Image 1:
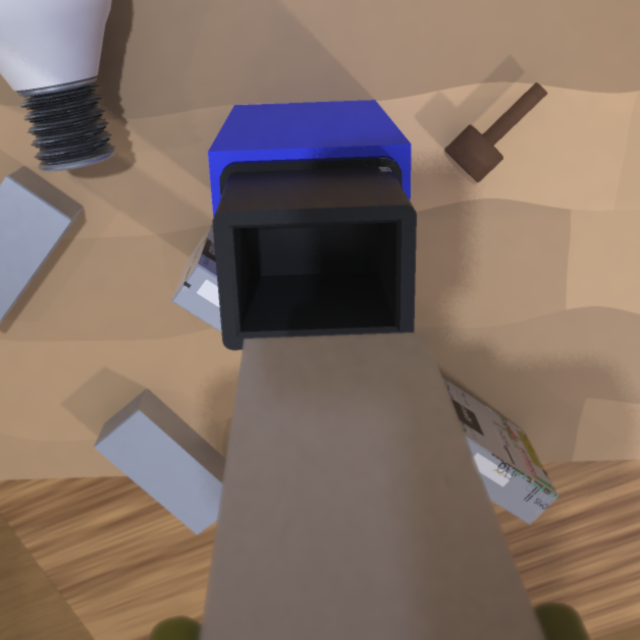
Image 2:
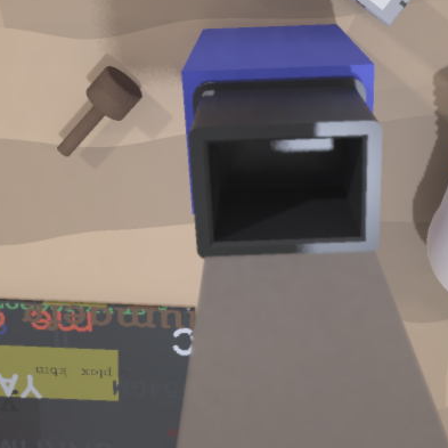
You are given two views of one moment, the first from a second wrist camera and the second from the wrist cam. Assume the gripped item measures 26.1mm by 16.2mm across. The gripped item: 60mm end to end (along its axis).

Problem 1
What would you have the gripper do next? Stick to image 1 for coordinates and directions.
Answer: It's lined up and straight, so slide it straight in.
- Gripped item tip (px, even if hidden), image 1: (335, 382)
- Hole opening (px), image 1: (316, 280)
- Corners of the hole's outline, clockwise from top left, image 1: (232, 229), (397, 223), (396, 328), (240, 333)
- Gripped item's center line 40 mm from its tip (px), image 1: (358, 603)
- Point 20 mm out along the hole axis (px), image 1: (319, 322)
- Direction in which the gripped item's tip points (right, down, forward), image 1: [-0.01, -0.34, 0.94]
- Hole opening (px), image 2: (286, 192)
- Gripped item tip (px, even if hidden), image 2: (290, 298)
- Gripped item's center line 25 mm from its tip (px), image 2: (302, 406)
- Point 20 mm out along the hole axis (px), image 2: (292, 232)
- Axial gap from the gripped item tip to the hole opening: 42 mm
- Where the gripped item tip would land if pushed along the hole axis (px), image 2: (279, 196)
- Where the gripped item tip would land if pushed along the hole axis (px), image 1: (323, 276)
